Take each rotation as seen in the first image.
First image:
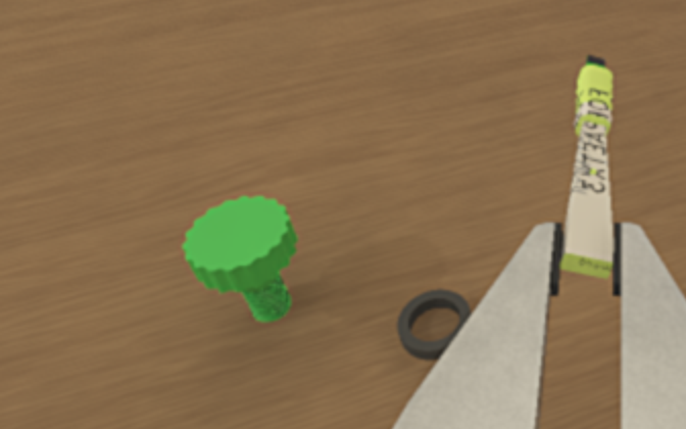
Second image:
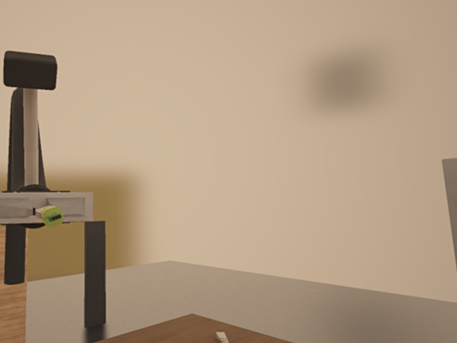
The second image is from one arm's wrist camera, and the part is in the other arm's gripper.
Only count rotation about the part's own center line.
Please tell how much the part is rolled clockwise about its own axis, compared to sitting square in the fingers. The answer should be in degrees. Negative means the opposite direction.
18

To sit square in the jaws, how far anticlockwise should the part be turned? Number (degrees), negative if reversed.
18

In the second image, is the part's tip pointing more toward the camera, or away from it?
toward
